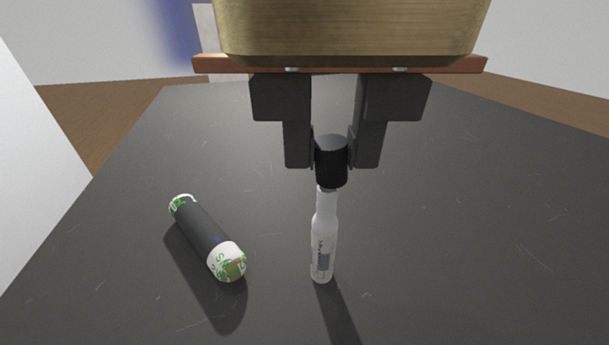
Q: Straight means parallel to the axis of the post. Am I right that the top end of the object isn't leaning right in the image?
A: Yes
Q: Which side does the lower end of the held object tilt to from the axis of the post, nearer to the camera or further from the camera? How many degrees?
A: 1° further
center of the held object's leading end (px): [331, 179]
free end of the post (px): [327, 187]
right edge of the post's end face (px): [338, 188]
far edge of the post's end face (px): [328, 180]
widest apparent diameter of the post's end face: 21 px
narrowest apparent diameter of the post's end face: 13 px
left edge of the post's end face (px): [317, 186]
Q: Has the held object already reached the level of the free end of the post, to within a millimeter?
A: no
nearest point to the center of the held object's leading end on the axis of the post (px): [328, 180]
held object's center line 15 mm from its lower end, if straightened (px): [333, 155]
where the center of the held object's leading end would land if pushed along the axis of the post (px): [331, 185]
